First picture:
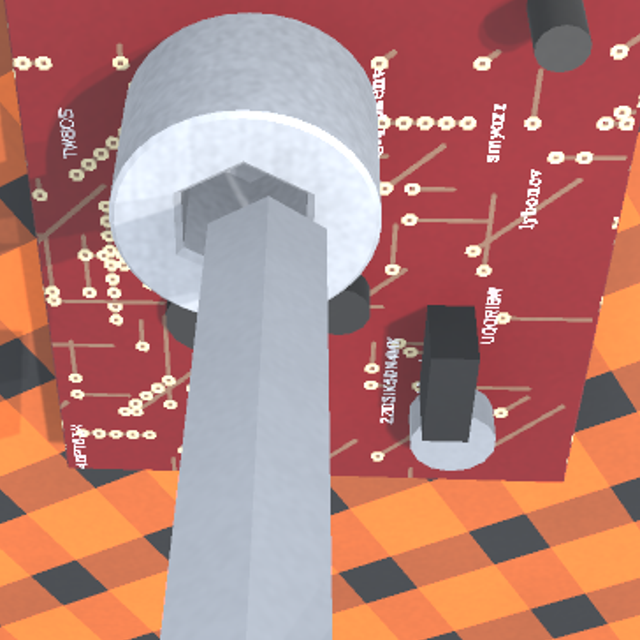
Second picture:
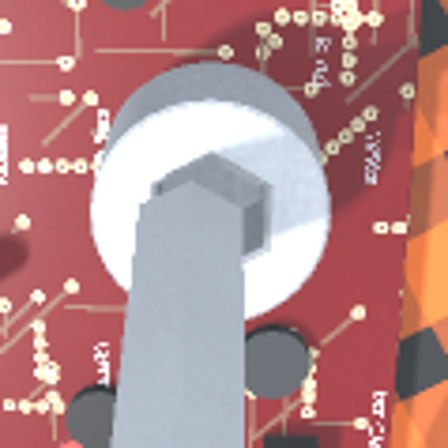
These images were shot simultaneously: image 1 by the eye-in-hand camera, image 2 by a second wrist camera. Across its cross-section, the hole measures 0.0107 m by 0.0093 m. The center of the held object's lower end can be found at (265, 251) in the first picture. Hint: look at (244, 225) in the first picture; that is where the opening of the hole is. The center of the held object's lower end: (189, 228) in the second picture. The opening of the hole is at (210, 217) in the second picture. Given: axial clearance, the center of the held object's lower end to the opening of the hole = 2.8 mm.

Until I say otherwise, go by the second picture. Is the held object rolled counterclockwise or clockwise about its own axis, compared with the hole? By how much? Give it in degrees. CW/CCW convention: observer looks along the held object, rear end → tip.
Clockwise, 2°
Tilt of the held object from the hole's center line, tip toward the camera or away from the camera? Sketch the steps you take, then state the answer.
If it were straight, the held object would be seen about 22° from end-on
It's seen about 32° from end-on
Its rear end leans 32 - 22 = 10° away from the camera, so its tip points toward the camera
Final answer: Toward
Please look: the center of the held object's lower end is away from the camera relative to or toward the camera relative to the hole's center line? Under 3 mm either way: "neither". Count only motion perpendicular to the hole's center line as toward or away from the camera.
neither
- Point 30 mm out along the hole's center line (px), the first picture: (224, 548)
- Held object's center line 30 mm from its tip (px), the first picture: (252, 523)
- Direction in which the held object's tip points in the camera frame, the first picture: [0.10, -0.56, 0.82]
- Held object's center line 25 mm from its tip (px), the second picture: (179, 426)
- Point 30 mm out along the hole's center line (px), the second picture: (205, 386)
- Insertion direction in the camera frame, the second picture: [0.10, -0.40, 0.91]
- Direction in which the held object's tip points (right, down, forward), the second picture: [0.10, -0.56, 0.82]
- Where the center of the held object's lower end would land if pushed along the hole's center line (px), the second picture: (190, 216)
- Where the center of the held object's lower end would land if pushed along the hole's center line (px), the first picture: (266, 226)
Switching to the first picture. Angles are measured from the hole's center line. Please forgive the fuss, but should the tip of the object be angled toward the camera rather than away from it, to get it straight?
Yes
